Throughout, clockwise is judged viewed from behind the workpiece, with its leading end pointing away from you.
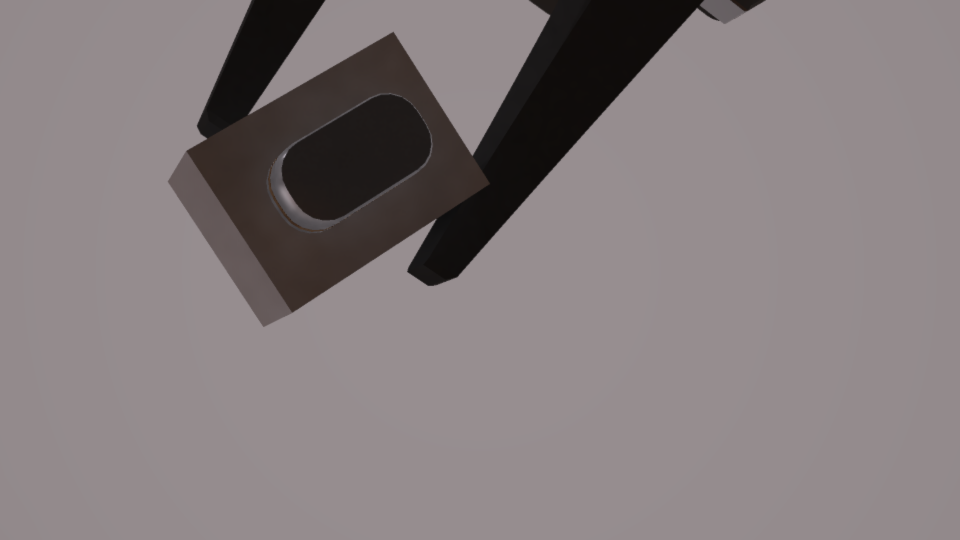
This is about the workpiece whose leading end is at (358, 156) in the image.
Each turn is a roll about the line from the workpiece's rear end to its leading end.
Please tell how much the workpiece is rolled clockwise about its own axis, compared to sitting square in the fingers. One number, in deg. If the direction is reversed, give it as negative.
-24

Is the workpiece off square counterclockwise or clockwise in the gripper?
counterclockwise
